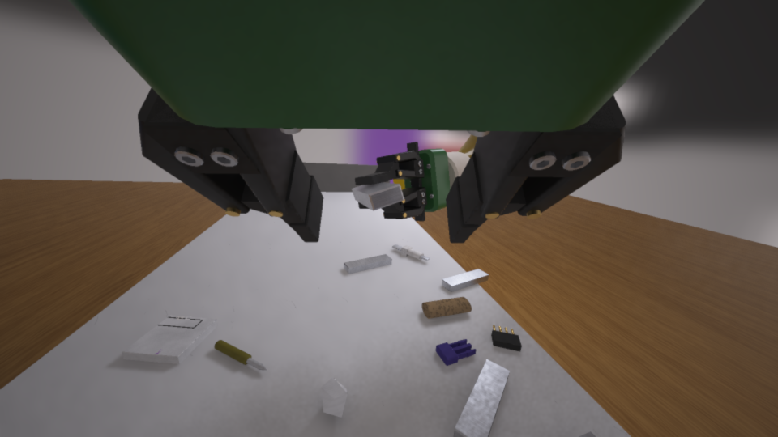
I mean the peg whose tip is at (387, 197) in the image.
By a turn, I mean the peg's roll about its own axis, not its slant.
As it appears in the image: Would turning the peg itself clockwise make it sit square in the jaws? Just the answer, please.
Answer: Yes
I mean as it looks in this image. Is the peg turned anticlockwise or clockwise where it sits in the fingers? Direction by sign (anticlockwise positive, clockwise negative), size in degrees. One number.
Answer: +10.1
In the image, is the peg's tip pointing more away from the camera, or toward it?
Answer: Toward
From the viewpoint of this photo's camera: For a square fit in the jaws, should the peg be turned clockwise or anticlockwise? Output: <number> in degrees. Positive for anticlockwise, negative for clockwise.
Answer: -10.1
